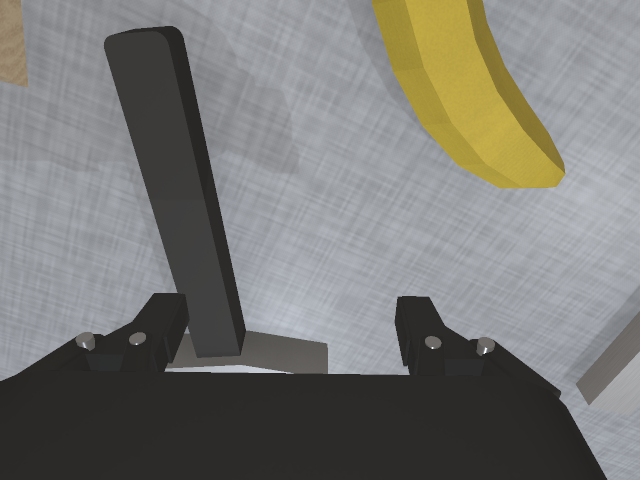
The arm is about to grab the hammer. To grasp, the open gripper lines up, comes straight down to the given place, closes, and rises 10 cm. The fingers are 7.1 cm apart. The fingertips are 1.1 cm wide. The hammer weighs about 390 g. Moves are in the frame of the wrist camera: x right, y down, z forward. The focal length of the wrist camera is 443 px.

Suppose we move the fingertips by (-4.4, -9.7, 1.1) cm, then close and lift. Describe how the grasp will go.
It swings in the fingers, since they grip too far from its center of mass.
